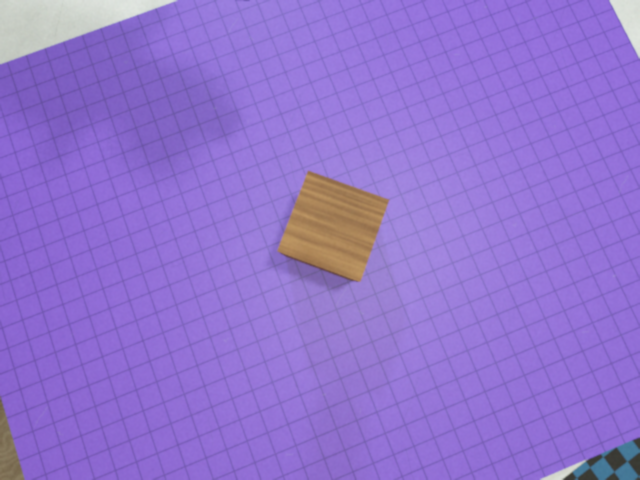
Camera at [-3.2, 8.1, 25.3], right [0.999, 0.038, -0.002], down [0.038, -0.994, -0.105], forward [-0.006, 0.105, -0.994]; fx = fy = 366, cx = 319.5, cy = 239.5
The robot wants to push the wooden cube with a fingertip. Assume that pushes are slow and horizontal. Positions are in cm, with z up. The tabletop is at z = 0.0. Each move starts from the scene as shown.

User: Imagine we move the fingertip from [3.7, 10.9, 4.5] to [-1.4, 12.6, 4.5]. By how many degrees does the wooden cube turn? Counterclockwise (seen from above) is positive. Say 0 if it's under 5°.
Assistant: 33

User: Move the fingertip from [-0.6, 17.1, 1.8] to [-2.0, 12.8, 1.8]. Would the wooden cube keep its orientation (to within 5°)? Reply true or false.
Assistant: true

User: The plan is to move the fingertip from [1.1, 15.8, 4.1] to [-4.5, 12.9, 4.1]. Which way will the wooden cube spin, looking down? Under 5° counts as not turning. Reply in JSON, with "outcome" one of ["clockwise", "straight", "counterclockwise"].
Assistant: {"outcome": "counterclockwise"}

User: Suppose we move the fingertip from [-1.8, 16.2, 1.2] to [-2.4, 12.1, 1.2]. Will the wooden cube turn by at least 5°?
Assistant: No

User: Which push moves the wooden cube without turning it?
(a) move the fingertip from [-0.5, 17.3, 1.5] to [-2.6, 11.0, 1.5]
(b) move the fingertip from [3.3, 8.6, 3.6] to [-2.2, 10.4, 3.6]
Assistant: (a)

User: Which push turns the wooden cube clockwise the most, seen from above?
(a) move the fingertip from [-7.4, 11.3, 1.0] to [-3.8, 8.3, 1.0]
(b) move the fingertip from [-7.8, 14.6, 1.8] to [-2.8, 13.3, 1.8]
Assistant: (b)
